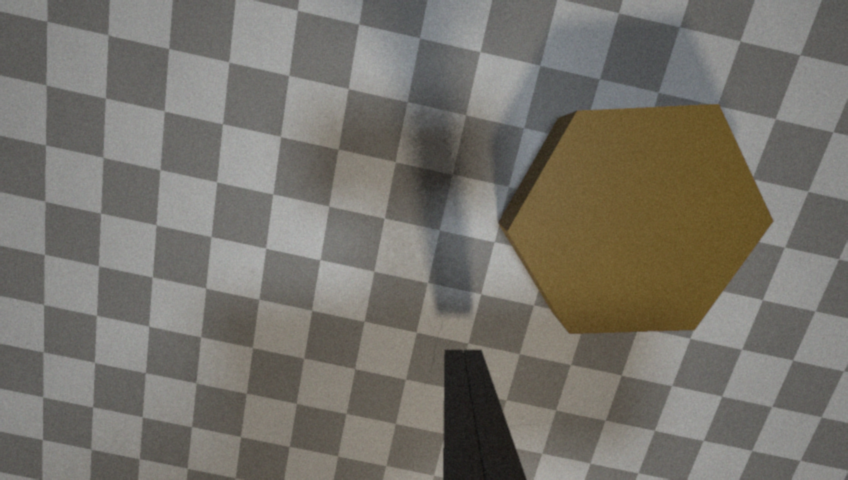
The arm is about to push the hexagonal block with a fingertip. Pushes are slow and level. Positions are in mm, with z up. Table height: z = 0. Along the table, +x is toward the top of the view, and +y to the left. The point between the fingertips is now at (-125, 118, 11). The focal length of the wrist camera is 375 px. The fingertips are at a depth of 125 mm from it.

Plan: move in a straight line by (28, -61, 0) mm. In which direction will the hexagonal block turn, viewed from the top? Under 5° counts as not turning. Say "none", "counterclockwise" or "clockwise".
counterclockwise

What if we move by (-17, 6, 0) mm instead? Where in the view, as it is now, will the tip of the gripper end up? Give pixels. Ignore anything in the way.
(445, 409)
